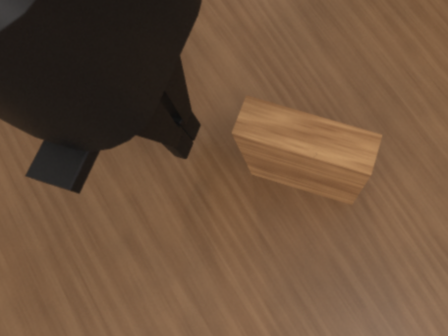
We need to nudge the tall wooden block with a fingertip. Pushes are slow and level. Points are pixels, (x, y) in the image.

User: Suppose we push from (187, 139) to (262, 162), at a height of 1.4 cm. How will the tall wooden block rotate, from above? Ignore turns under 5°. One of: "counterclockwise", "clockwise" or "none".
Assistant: none
